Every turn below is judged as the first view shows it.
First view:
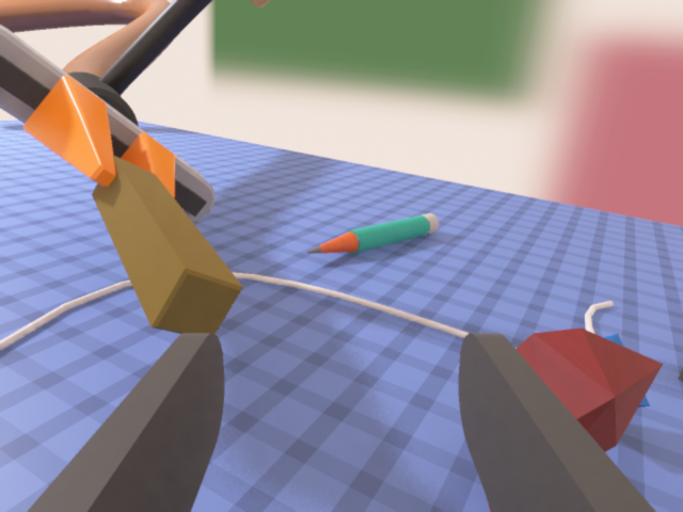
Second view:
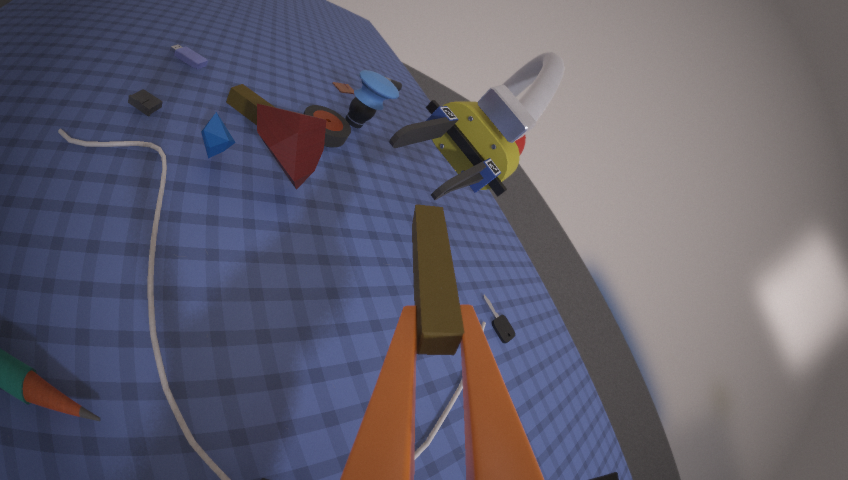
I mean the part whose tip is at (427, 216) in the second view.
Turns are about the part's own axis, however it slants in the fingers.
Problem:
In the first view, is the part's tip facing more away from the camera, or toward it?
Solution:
Toward
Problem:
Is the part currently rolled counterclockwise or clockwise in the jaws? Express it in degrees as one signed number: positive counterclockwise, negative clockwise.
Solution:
10
